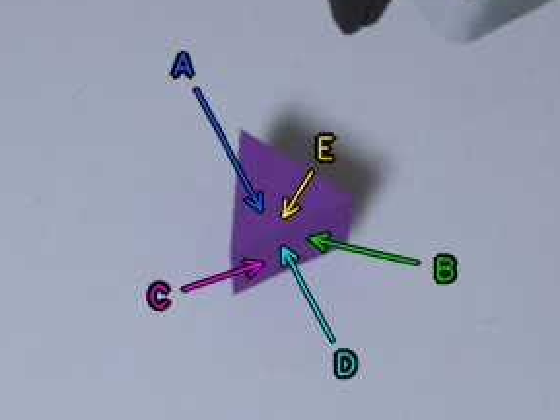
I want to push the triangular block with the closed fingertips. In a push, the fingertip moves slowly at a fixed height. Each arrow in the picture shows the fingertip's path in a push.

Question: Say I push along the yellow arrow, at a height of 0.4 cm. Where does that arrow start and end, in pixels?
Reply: From (312, 171) to (283, 216)

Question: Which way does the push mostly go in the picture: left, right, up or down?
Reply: down

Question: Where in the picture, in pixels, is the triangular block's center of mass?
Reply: (274, 215)

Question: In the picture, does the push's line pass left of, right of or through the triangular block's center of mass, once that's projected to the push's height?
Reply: Through it

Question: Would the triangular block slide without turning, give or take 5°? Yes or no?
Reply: Yes
